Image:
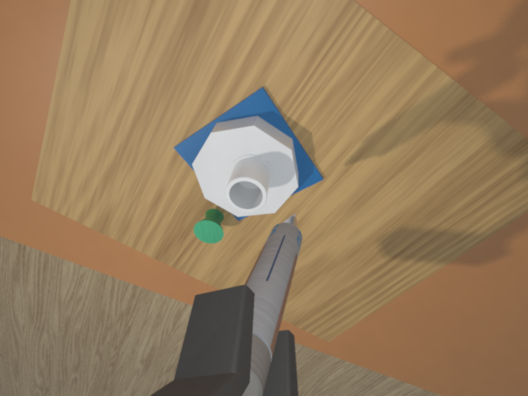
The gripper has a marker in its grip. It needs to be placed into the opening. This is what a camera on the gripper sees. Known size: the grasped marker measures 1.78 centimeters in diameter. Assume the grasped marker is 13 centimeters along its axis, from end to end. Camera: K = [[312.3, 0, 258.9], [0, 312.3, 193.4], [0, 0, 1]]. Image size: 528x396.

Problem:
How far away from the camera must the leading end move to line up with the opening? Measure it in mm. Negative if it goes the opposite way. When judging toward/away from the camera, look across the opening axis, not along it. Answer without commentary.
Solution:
-6.1
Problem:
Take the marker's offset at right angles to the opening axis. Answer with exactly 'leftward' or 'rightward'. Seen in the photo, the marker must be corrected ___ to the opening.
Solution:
leftward
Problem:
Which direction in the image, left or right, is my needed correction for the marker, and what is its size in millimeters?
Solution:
Left, 33.2 mm
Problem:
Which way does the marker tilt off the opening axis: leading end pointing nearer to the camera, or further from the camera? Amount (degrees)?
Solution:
16° further
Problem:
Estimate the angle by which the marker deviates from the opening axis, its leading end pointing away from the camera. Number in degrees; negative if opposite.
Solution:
16
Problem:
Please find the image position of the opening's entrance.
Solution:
(245, 195)
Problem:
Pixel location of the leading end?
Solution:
(294, 215)
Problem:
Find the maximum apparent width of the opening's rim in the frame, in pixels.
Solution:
34
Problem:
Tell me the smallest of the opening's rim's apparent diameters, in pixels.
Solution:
27
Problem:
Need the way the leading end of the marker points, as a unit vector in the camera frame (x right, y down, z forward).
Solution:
[0.24, -0.29, 0.93]
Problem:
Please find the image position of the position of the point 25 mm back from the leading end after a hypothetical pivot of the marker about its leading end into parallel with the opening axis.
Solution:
(293, 241)
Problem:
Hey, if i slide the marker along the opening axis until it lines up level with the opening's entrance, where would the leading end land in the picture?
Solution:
(294, 210)
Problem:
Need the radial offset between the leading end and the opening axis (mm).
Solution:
33.8
